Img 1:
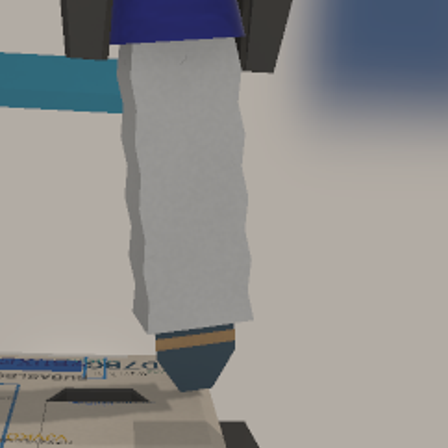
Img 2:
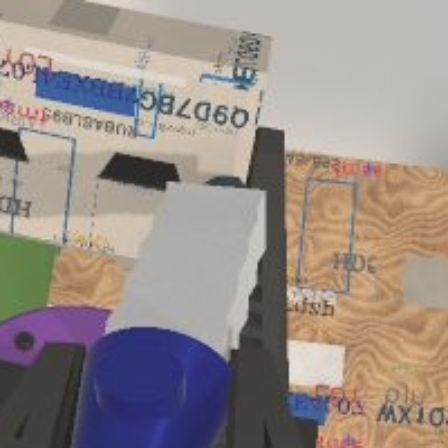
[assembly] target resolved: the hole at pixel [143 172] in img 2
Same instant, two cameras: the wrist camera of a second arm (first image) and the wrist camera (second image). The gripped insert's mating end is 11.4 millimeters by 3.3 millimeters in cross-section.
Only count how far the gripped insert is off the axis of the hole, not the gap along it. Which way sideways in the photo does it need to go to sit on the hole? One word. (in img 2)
left
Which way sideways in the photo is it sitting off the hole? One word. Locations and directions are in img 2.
right
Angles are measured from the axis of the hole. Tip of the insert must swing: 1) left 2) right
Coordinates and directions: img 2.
1
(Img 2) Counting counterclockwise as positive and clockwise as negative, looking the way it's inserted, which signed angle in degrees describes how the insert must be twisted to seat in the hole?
-9°
